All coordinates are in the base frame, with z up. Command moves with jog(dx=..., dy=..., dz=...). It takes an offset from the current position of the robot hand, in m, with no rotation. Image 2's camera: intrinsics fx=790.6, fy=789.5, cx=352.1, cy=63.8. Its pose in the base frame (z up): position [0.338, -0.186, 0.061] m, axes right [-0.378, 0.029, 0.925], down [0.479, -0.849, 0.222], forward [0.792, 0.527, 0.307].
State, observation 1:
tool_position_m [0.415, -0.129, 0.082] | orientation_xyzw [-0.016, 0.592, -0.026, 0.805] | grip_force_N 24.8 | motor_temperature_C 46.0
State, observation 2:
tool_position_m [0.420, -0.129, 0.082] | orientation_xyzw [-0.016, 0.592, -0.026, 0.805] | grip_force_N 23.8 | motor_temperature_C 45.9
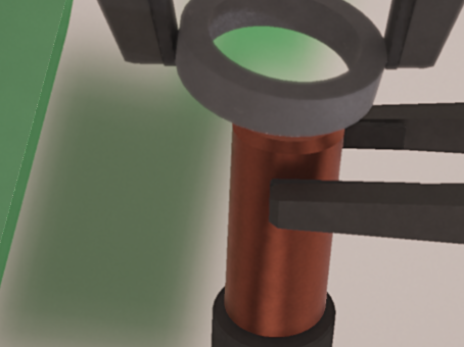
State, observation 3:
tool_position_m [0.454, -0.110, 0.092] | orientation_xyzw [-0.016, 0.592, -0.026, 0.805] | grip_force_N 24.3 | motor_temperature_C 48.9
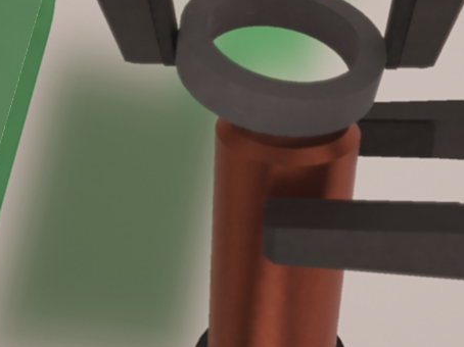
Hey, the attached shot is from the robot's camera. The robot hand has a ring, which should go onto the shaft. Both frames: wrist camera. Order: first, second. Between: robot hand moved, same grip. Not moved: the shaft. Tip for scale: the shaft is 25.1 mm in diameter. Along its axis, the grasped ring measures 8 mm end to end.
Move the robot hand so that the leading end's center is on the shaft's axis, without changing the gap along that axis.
jog(dx=-0.005, dy=-0.006, dz=0.001)
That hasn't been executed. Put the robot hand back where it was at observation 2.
jog(dx=-0.034, dy=-0.019, dz=-0.010)
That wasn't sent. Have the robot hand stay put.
jog(dx=0.000, dy=0.000, dz=0.000)
